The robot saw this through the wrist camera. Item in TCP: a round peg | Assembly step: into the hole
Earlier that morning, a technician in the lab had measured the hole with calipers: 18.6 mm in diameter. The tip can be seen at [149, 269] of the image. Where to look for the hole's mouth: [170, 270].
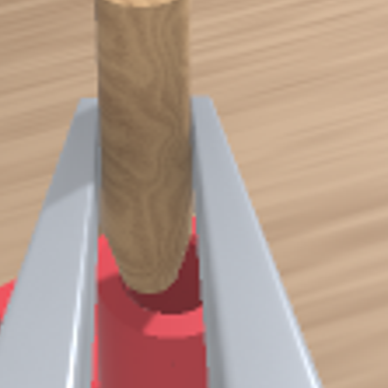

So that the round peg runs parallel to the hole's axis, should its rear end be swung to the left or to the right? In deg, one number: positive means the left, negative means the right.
0
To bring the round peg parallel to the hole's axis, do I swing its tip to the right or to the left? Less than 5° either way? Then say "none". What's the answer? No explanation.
none
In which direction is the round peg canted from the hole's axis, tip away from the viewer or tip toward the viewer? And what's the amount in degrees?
1° toward
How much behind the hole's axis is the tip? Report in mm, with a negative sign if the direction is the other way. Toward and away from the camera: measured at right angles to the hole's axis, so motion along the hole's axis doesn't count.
-3
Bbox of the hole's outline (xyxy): [124, 234, 216, 310]
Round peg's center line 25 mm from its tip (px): [146, 161]
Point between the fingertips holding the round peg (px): [145, 116]
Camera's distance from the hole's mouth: 20.0 cm
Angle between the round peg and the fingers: 91°
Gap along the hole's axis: 3 mm
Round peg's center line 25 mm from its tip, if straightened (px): [147, 162]
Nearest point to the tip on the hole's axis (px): [170, 258]
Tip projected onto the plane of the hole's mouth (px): [149, 281]
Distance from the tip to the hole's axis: 5 mm
